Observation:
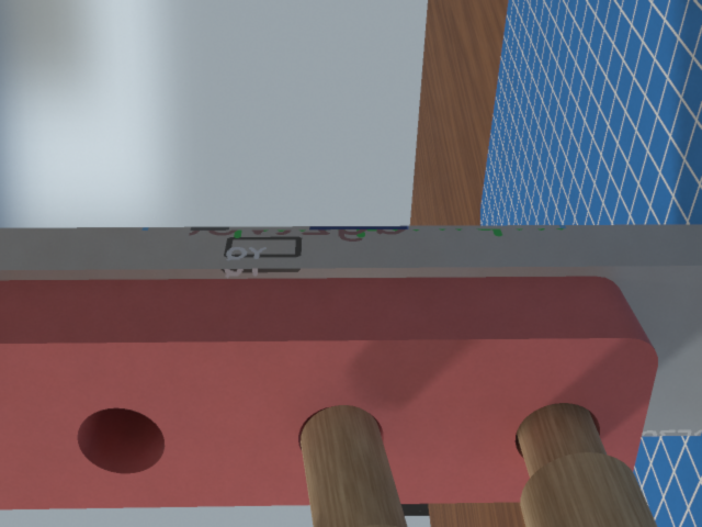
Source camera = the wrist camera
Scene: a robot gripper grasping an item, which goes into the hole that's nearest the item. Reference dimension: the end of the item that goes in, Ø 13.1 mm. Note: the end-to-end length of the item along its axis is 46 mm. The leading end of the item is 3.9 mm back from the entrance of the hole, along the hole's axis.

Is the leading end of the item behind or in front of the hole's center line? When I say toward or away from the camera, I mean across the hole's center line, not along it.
in front

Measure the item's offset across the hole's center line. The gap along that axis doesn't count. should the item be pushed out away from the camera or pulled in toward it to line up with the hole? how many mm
pushed out away from the camera, 3.6 mm

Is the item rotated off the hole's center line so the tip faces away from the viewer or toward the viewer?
away

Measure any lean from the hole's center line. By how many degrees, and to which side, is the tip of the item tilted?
7° to the left
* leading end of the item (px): (340, 438)
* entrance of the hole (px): (341, 438)
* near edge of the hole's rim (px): (340, 405)
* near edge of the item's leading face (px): (339, 405)
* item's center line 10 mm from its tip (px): (349, 477)
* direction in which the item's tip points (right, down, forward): [-0.14, -0.42, 0.90]
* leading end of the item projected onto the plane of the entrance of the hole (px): (340, 422)
